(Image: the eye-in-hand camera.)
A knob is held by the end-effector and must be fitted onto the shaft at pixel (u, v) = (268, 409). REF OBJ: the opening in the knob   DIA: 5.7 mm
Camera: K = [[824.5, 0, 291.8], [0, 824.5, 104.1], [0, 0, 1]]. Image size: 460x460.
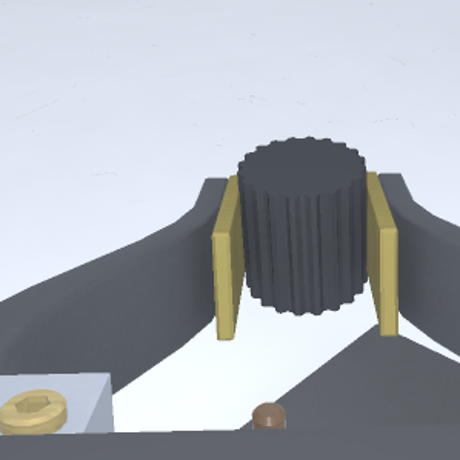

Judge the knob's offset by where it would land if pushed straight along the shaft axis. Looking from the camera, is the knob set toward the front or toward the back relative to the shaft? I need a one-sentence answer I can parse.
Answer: It is set toward the back.
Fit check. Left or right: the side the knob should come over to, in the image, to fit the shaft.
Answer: Left
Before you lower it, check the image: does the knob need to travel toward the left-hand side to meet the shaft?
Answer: Yes
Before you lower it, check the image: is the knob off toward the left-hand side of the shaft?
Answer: No
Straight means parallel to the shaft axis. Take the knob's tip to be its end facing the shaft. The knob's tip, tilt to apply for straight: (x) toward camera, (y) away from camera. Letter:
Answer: x
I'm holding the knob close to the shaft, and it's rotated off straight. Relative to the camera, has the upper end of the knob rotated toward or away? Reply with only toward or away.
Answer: toward
